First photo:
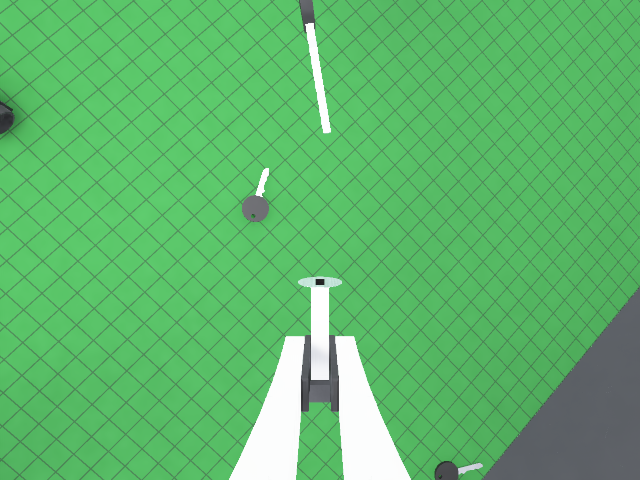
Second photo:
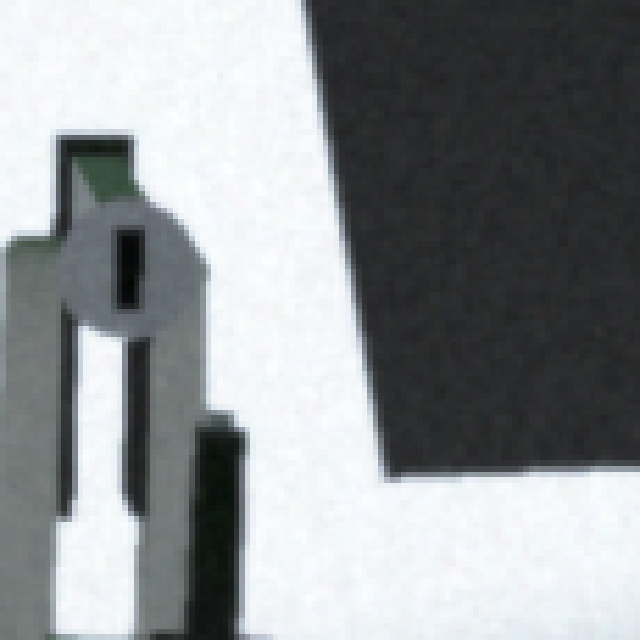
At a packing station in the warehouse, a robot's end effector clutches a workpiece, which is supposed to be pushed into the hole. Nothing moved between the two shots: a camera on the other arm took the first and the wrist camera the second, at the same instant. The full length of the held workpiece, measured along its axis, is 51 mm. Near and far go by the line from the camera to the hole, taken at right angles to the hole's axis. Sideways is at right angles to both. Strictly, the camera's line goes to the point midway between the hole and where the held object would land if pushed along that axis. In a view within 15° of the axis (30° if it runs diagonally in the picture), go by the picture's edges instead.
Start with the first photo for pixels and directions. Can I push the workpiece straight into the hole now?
Not yet. Tilt the workpiece's tail end 10° right, pivoting on its leading end. Move the workpiece 0.20 cm left and 0.29 cm to the far side. Then slide it straight in.
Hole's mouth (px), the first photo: (319, 282)
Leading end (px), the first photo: (327, 133)
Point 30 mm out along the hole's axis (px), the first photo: (319, 177)
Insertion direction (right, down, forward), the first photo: [0.00, 0.99, 0.15]
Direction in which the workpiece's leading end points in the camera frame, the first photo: [0.17, 0.98, 0.14]
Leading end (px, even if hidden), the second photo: (221, 443)
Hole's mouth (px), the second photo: (128, 269)
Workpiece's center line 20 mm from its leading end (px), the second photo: (217, 537)
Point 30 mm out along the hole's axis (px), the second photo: (174, 360)
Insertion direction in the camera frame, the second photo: [-0.17, -0.17, 0.97]
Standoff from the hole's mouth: 4.20 cm
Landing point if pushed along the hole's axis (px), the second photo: (149, 301)
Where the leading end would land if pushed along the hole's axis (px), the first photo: (326, 284)
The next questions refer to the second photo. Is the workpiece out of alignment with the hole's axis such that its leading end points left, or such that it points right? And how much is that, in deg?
Right, 8°
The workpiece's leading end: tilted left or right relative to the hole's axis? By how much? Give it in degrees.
Right, 8°
